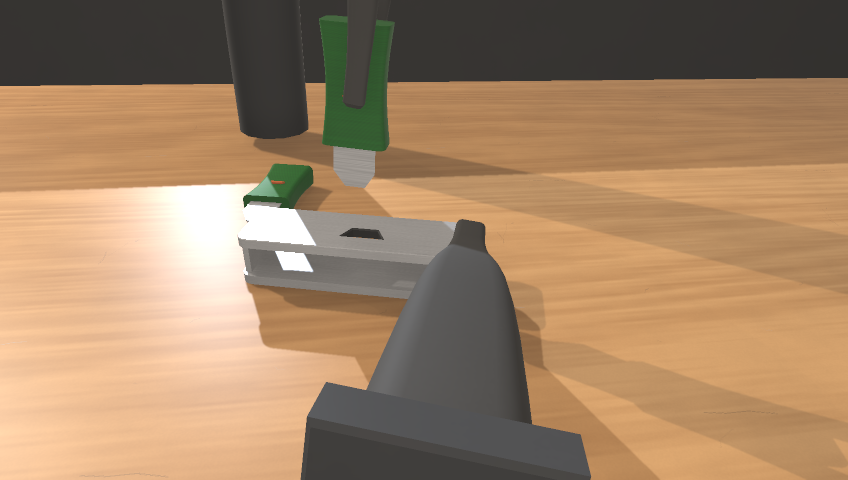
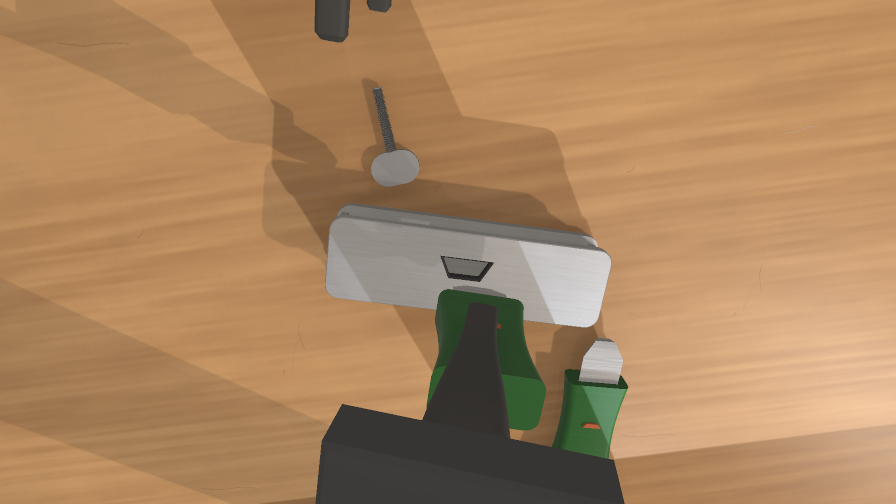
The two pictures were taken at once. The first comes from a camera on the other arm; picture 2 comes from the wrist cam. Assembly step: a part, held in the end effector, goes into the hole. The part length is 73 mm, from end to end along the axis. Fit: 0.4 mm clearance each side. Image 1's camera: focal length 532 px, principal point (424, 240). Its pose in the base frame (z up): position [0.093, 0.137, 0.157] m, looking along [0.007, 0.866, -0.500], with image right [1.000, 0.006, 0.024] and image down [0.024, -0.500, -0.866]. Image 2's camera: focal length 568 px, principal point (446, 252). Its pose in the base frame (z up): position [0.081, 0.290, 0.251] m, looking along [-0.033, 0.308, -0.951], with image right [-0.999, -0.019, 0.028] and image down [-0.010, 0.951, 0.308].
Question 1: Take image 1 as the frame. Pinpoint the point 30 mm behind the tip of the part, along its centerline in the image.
(356, 123)

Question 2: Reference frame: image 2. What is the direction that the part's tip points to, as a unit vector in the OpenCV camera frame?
[0.02, -0.31, 0.95]

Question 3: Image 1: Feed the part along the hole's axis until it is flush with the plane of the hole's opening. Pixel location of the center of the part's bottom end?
(357, 233)

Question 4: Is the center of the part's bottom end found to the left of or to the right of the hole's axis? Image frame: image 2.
Right

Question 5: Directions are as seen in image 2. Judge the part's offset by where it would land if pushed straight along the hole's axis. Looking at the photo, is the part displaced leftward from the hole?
No

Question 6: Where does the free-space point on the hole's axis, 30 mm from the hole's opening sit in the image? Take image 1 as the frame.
(361, 178)

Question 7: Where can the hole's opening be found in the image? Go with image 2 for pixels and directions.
(465, 269)

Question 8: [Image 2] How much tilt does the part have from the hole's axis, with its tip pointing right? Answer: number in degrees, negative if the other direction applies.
3

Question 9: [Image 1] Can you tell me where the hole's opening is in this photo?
(363, 233)

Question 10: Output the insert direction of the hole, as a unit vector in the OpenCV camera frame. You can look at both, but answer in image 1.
[-0.02, 0.87, 0.50]

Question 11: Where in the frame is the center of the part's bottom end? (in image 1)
(355, 185)

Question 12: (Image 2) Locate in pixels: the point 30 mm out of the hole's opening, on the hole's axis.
(470, 296)

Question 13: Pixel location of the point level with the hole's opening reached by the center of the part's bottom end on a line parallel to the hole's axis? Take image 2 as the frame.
(472, 267)

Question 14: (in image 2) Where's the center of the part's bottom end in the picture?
(477, 291)

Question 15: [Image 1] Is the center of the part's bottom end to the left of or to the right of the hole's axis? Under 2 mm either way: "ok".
Left

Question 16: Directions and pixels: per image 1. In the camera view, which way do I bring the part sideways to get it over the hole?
To the right

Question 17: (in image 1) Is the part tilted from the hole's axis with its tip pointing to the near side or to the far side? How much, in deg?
0°

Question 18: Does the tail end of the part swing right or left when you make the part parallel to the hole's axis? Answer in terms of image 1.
Left

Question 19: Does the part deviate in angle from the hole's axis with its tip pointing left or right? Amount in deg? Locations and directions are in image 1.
Left, 3°

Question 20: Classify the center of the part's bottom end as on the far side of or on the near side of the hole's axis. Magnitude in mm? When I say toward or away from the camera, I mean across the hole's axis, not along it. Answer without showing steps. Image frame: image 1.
Near side, 0.4 mm

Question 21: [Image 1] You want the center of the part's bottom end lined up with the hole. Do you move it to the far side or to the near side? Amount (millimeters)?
Far side, 0.4 mm
